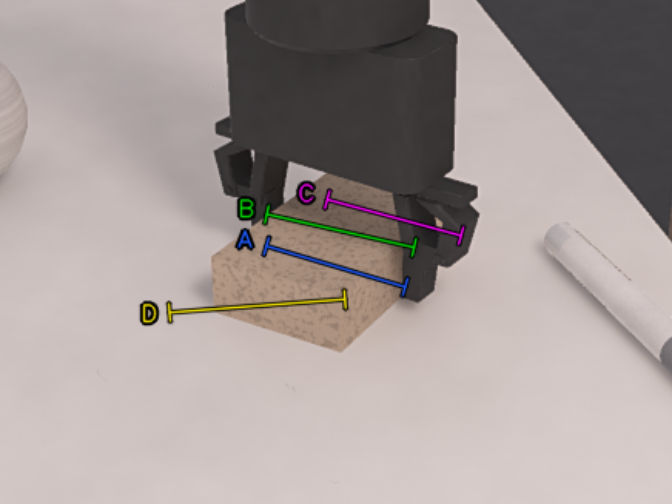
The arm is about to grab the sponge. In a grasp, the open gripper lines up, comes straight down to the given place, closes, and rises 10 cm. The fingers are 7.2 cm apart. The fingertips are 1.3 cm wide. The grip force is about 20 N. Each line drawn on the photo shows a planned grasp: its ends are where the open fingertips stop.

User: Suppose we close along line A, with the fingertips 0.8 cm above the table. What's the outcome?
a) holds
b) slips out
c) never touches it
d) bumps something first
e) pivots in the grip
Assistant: a
